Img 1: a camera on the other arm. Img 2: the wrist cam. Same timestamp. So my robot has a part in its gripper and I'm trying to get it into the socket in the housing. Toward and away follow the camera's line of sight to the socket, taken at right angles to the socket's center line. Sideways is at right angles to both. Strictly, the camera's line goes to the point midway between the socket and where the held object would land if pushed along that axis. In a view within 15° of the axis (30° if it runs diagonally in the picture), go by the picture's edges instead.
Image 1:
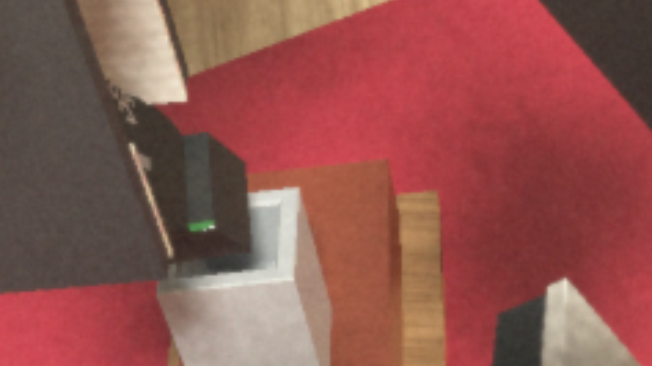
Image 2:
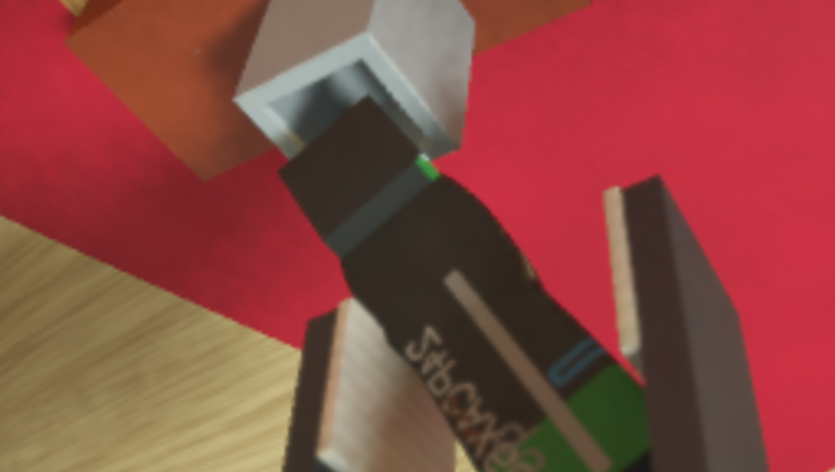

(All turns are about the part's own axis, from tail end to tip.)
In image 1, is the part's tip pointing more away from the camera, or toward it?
away
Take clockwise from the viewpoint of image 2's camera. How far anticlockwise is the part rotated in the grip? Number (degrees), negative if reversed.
-4
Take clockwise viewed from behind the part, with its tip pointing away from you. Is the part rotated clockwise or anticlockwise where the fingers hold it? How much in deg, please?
clockwise, 4 degrees
